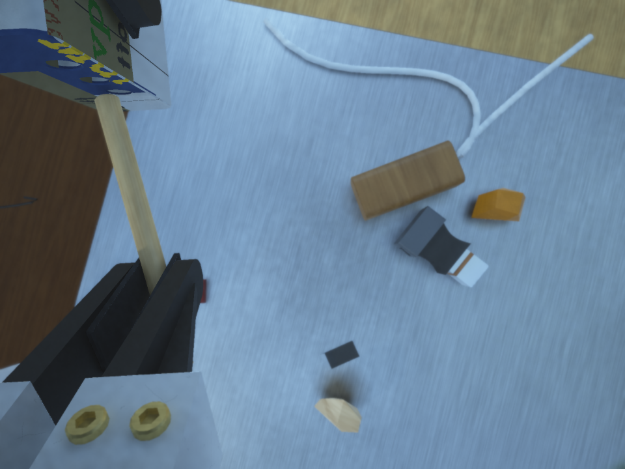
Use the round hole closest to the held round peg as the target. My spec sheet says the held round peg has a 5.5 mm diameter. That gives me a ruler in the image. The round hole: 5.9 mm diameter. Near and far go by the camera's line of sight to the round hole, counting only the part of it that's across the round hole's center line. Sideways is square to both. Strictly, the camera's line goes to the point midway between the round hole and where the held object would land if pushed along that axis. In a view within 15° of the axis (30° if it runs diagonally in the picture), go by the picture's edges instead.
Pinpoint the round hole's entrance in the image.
x=119, y=93

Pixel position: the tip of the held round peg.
x=106, y=97

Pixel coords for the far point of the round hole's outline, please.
x=119, y=95

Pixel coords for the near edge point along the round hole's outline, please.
x=119, y=90

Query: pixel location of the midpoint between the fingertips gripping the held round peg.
x=165, y=271

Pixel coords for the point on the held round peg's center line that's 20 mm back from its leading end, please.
x=129, y=177

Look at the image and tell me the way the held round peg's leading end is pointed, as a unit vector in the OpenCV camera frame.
[-0.26, -0.97, -0.04]

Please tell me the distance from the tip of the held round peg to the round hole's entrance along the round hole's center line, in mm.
1.7

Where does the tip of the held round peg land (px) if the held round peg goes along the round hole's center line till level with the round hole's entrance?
x=105, y=90

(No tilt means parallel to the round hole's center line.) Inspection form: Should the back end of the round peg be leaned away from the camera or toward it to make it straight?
The back end should be leaned 9° away from the camera.

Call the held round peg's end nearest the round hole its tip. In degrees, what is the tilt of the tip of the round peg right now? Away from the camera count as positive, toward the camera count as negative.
+9°

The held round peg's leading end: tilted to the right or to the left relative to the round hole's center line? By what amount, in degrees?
8° left

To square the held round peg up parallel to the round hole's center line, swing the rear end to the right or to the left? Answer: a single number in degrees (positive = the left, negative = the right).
8

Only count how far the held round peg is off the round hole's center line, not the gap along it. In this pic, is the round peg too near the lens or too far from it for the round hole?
Too near
